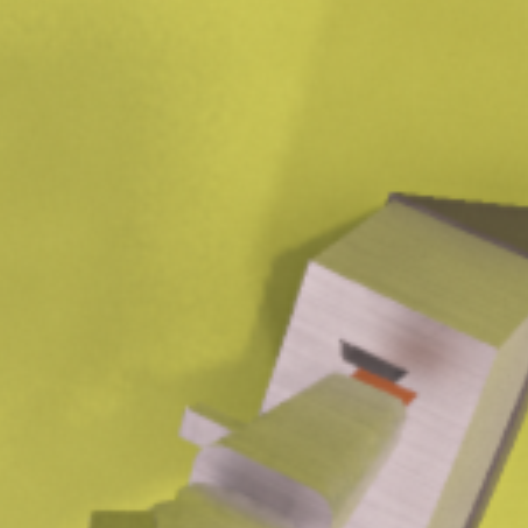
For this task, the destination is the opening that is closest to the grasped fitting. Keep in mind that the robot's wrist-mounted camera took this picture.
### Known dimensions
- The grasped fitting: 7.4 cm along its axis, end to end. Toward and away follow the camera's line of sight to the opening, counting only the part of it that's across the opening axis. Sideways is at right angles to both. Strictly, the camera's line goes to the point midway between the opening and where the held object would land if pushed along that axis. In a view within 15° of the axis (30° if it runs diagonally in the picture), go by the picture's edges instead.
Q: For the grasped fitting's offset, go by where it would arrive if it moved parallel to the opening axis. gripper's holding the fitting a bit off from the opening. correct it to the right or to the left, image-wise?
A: to the left
